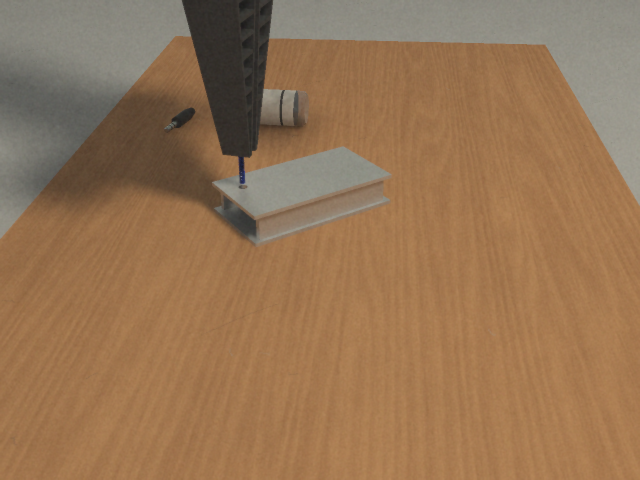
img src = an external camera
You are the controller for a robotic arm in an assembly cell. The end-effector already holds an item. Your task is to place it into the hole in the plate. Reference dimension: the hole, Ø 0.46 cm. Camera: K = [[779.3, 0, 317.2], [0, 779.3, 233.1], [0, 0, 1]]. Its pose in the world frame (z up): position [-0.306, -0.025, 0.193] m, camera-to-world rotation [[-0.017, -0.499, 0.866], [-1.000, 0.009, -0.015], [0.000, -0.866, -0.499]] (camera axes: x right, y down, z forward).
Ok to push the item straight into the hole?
Yes. It's lined up and straight, so slide it straight in.
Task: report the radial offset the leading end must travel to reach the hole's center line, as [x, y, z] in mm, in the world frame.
[0.4, -0.1, 0.0]
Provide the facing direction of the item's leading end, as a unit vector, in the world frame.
[0.00, 0.00, -1.00]
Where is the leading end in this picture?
(242, 182)
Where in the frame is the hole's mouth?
(243, 187)
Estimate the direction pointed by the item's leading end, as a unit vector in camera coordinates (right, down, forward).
[0.00, 0.87, 0.50]
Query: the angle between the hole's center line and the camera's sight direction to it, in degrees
64
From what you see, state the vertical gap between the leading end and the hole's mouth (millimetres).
2.5
